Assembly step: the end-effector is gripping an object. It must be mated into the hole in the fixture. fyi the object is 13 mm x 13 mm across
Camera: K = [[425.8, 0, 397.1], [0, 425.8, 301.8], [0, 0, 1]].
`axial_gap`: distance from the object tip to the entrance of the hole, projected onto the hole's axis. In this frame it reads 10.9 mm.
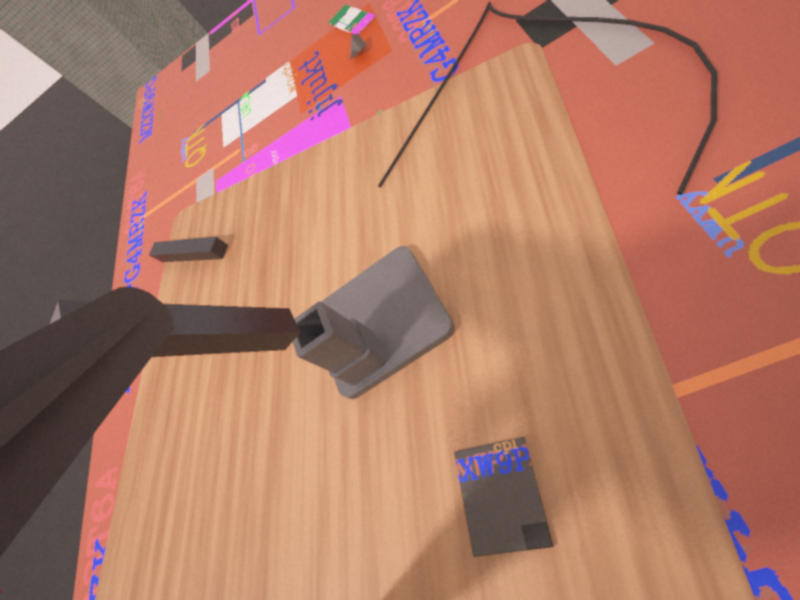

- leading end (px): (288, 329)
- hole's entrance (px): (308, 328)
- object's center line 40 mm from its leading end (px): (195, 330)
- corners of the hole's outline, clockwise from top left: (293, 325), (316, 308), (324, 331), (300, 348)
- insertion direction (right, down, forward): [0.44, 0.38, 0.81]
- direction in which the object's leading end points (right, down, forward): [0.64, 0.04, 0.76]
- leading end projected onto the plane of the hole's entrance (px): (303, 337)
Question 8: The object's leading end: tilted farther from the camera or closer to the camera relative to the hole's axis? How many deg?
closer, 5°
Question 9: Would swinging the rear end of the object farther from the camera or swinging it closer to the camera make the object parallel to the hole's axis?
closer
